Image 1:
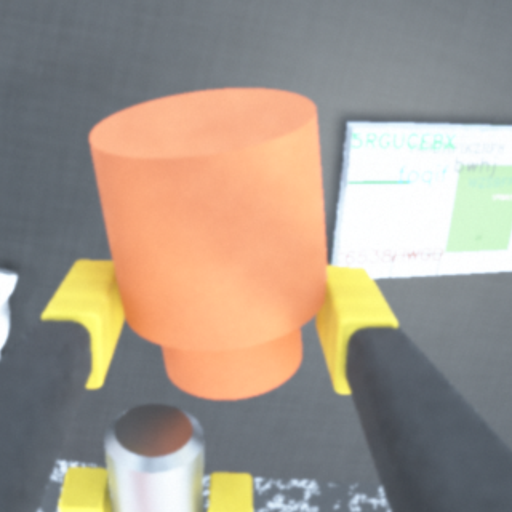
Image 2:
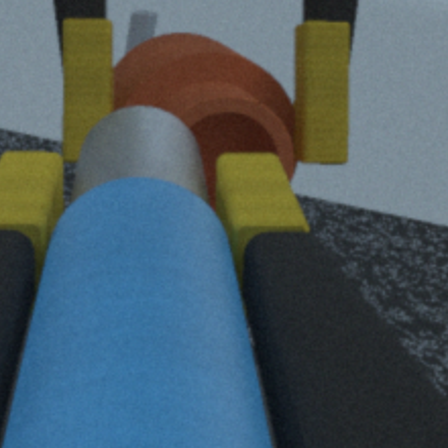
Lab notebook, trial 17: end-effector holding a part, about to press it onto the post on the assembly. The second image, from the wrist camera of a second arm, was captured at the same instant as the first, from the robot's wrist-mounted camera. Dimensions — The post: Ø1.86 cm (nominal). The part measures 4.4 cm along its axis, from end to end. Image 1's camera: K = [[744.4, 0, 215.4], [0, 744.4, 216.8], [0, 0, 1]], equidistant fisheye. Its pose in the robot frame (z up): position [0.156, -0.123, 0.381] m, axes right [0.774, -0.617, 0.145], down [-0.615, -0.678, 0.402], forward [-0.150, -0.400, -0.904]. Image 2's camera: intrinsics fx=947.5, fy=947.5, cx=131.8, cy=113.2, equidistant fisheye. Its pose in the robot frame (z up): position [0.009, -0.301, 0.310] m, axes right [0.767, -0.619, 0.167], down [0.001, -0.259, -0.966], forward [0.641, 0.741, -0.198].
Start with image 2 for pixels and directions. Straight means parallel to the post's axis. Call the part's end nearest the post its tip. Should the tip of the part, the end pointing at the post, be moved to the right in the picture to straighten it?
No
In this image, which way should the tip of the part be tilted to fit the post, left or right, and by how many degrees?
Left, 8 degrees
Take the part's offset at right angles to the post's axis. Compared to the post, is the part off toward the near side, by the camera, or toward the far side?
Toward the far side, 7.3 mm.
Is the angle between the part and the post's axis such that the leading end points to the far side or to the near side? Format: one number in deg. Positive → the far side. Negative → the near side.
-2
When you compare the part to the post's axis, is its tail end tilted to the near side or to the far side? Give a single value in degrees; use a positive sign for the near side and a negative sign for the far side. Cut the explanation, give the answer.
-2
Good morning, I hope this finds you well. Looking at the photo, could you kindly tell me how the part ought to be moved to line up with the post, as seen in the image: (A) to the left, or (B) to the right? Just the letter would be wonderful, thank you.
A
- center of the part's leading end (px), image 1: (233, 358)
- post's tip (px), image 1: (153, 429)
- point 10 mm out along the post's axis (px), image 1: (151, 389)
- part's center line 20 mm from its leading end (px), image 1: (220, 259)
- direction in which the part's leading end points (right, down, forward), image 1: [0.12, 0.91, 0.40]
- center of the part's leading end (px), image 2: (225, 166)
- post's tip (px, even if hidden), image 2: (140, 161)
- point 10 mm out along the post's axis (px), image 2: (140, 142)
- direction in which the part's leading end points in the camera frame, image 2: [0.13, 0.20, -0.97]
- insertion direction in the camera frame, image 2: [-0.01, 0.26, -0.97]
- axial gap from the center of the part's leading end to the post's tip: 13.3 mm
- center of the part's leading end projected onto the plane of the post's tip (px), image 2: (232, 193)
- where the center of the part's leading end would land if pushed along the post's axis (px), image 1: (231, 413)
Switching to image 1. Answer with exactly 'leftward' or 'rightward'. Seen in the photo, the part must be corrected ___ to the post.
leftward
